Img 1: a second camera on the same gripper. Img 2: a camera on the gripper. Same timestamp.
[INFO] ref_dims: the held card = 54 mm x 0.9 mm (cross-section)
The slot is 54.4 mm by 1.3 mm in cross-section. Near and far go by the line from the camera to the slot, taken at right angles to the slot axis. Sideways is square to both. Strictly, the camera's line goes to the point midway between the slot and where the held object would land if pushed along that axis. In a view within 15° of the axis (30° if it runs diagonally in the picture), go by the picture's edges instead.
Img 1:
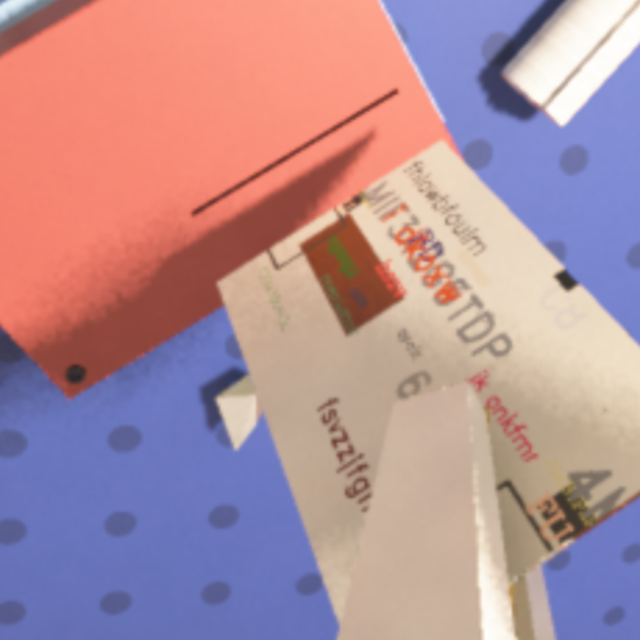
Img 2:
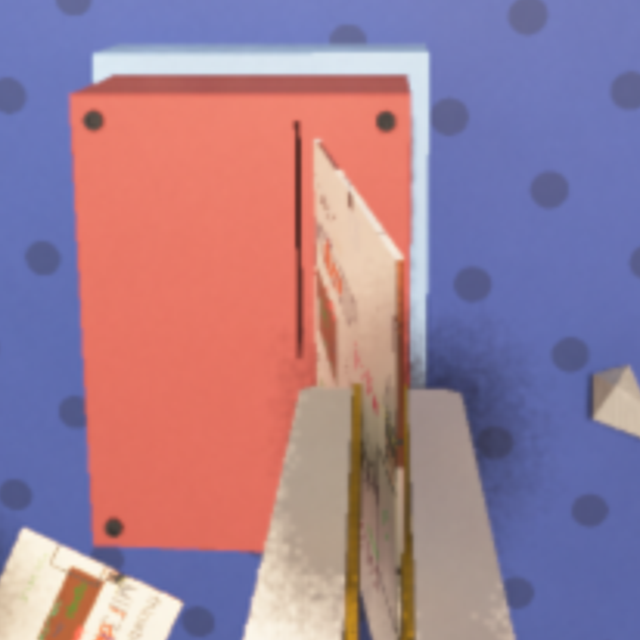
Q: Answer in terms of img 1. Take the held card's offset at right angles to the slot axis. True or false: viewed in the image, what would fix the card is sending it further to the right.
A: False

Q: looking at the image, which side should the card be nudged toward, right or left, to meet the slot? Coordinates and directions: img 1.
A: left

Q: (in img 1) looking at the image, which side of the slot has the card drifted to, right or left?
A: right

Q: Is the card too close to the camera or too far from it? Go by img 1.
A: Too far

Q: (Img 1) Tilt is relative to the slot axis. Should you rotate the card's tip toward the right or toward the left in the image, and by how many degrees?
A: Toward the right, 3.4°

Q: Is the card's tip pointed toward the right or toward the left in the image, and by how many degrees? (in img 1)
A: Toward the left, 3.4°

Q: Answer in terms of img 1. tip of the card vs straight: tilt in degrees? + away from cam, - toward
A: -9.3°

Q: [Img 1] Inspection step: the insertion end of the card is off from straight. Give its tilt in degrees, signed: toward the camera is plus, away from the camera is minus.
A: 9.3°
